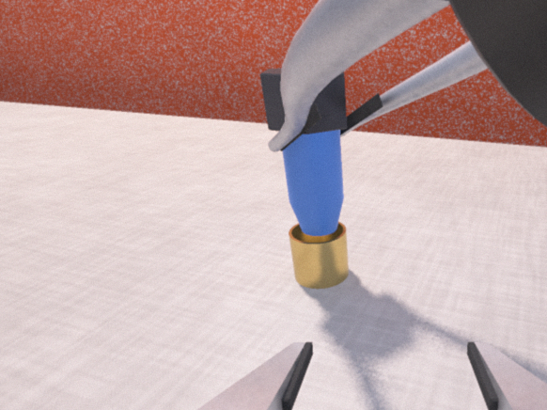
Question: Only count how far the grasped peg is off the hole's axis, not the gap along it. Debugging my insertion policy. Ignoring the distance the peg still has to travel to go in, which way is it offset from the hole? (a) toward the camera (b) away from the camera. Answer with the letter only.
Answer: a

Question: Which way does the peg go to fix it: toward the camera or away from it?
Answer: Away from the camera, 3.2 mm.

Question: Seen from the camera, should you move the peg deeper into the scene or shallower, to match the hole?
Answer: Deeper

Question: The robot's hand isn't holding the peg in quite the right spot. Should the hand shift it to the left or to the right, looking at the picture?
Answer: It should shift it to the left.
